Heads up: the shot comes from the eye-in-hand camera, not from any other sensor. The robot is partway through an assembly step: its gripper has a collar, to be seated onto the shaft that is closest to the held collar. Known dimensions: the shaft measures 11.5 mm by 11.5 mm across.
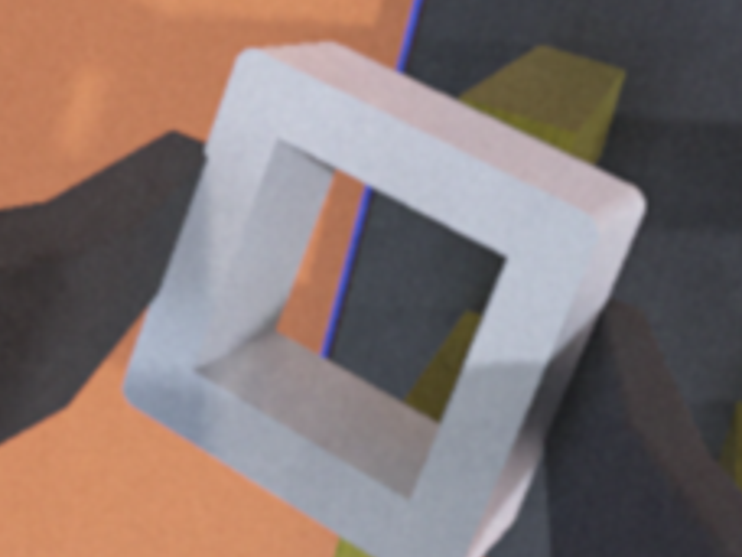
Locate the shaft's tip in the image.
[500, 173]

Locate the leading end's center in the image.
[413, 280]

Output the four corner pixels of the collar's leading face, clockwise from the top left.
[323, 36], [651, 194], [507, 534], [206, 355]

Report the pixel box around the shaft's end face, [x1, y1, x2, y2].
[427, 97, 576, 249]

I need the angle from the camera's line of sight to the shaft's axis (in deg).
15

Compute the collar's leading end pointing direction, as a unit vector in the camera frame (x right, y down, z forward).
[0.36, -0.04, 0.93]

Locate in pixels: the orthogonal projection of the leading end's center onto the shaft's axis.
[490, 184]

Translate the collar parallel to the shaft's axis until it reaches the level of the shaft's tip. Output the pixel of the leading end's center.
[427, 265]

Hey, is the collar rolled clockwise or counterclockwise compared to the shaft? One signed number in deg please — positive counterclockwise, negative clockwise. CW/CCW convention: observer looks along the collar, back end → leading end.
-6

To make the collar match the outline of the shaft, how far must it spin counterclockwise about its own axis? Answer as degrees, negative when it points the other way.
6

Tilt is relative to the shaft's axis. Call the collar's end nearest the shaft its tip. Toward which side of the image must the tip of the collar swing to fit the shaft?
Left

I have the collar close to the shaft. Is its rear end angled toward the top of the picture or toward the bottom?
Top

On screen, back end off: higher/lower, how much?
Higher, 3°

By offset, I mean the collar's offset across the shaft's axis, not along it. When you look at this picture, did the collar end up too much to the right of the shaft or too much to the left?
left

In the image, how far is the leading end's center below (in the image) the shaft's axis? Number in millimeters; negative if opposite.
9.2

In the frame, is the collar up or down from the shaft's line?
It's down from the line in the frame.

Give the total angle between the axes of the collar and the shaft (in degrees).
11
